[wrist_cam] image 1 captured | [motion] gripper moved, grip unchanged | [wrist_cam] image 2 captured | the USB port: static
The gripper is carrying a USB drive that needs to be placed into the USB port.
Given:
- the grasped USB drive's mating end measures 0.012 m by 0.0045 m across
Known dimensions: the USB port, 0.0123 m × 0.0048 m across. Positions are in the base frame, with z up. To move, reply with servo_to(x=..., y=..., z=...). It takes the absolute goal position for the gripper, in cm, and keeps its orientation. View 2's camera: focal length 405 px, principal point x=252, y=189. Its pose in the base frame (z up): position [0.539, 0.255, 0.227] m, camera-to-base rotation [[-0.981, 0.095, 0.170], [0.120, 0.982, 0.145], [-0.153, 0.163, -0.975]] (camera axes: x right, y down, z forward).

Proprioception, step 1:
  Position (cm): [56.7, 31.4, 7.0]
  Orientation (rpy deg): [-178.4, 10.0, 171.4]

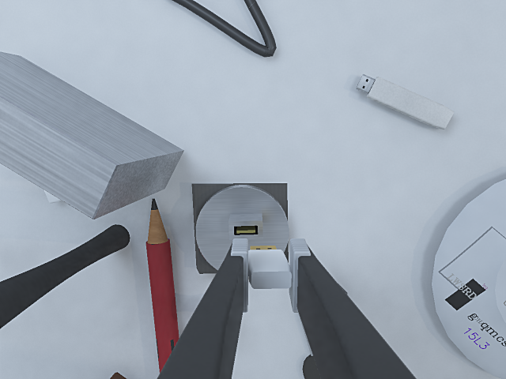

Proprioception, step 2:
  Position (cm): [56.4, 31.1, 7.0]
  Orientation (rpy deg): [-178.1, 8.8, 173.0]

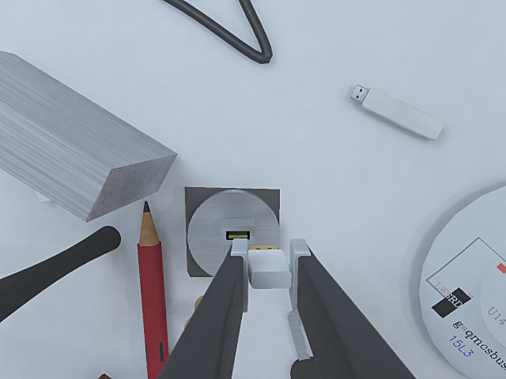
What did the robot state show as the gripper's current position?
[56.4, 31.1, 7.0]

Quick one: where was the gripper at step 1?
[56.7, 31.4, 7.0]
